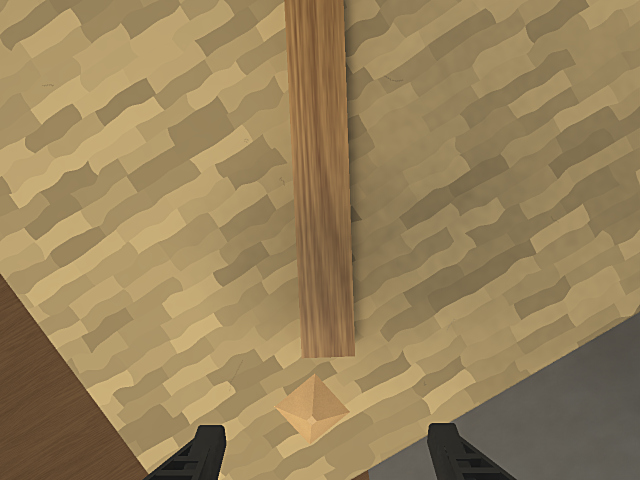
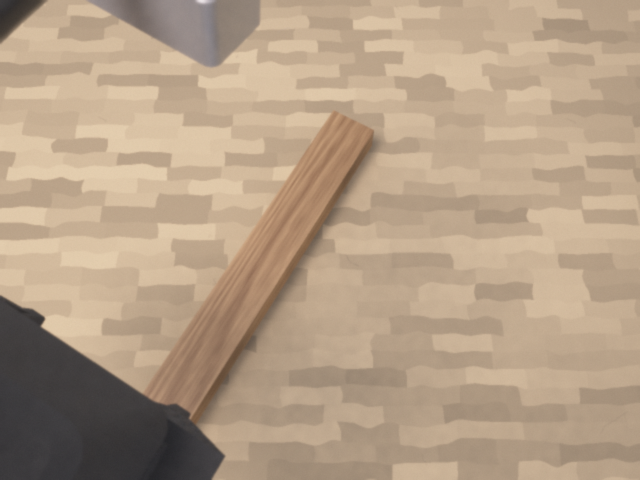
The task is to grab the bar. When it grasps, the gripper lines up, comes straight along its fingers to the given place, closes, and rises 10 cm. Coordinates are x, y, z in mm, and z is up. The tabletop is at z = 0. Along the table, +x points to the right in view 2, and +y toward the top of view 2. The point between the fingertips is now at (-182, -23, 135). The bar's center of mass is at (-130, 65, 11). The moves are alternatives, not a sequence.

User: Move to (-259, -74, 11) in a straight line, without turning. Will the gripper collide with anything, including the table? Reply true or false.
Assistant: false

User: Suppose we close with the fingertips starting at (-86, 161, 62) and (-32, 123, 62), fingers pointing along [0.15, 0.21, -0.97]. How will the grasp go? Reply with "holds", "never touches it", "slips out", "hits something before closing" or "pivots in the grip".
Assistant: never touches it

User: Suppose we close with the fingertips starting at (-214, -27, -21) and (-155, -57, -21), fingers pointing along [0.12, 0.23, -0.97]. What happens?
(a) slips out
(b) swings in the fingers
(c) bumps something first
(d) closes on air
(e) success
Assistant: c

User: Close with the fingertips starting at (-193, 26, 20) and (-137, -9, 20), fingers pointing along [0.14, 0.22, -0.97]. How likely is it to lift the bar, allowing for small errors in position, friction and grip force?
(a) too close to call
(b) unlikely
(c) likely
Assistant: a

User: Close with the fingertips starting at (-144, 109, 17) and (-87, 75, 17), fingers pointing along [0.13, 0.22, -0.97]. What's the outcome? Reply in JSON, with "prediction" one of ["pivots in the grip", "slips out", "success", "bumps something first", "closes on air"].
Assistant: {"prediction": "success"}

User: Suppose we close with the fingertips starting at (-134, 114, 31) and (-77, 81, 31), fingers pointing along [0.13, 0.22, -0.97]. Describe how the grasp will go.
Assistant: The fingers miss it, and close on air.
